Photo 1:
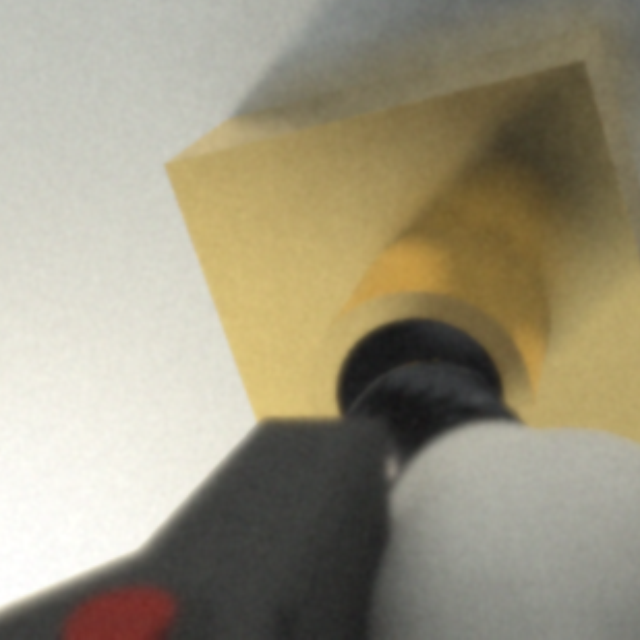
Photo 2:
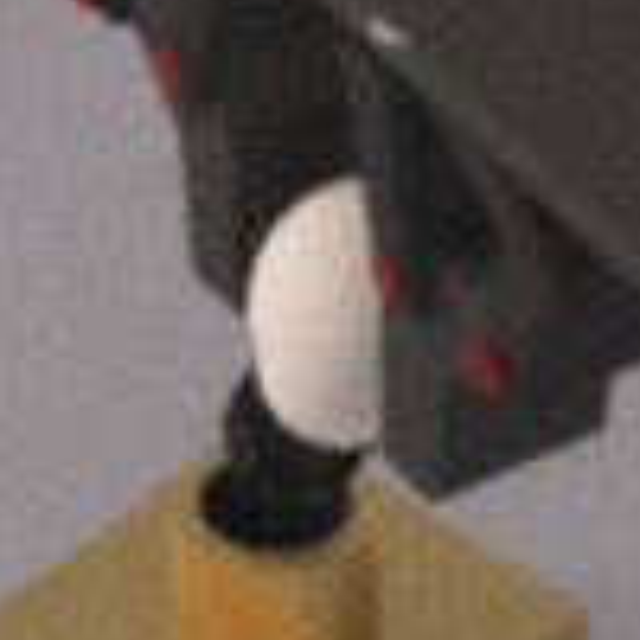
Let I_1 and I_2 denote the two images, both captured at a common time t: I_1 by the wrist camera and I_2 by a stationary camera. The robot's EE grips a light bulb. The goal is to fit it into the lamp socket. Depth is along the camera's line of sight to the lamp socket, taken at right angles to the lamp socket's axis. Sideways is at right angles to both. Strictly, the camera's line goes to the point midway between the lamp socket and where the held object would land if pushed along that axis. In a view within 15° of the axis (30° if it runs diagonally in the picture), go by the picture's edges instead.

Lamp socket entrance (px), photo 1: (420, 395)
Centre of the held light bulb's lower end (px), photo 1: (418, 437)
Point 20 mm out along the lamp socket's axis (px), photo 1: (365, 520)
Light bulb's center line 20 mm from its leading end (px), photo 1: (508, 553)
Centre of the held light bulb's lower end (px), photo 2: (289, 439)
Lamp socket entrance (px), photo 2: (275, 501)
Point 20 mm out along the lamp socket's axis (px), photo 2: (274, 338)
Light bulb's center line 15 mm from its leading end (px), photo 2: (336, 372)
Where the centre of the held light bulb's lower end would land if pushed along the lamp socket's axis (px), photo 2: (289, 508)
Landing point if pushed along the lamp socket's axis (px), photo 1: (437, 390)

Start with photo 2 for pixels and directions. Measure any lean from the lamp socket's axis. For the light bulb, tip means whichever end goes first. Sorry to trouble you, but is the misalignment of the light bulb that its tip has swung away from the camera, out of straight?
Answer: Yes

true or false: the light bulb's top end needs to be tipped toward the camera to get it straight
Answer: false

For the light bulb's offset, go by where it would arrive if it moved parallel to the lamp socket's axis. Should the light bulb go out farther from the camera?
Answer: Yes

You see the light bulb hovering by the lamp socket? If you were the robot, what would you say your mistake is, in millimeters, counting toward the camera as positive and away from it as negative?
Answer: +1.0 mm

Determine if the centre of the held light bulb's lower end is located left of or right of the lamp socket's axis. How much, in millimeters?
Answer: 1.3 mm right

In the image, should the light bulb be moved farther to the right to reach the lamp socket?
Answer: No

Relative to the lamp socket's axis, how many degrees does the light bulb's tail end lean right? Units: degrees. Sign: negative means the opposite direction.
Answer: 16.7
